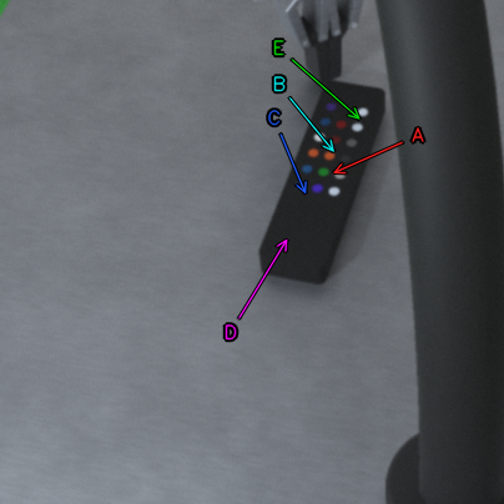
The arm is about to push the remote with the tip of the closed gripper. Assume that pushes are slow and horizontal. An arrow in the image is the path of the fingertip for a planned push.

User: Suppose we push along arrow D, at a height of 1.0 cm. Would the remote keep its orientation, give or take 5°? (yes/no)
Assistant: yes
